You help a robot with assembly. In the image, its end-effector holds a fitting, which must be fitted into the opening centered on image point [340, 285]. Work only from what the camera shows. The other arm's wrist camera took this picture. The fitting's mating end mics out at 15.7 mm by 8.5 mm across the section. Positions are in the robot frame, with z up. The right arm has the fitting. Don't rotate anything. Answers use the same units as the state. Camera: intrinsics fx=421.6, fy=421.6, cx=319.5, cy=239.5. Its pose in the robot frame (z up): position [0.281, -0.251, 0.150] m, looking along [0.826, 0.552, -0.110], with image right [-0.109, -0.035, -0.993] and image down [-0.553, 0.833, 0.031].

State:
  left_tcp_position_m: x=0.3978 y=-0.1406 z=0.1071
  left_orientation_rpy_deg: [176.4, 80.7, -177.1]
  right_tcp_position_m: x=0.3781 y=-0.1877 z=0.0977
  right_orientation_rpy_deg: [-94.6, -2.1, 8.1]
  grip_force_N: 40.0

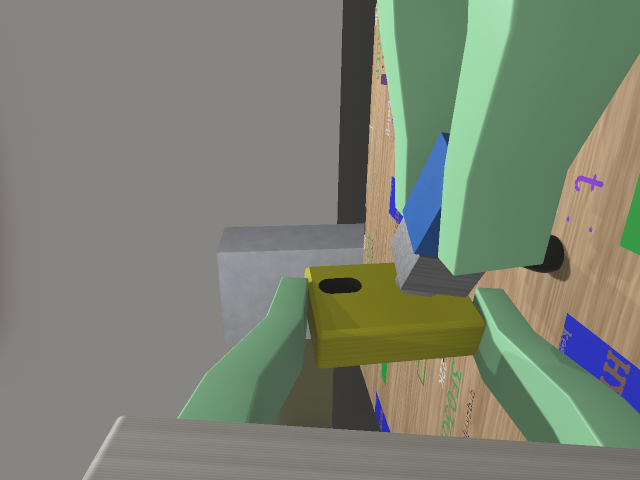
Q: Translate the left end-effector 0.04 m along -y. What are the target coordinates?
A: x=0.3978 y=-0.1806 z=0.1071
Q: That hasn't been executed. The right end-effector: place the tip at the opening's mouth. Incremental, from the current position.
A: x=0.0133 y=0.0095 z=0.0234
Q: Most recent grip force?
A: 40.0 N
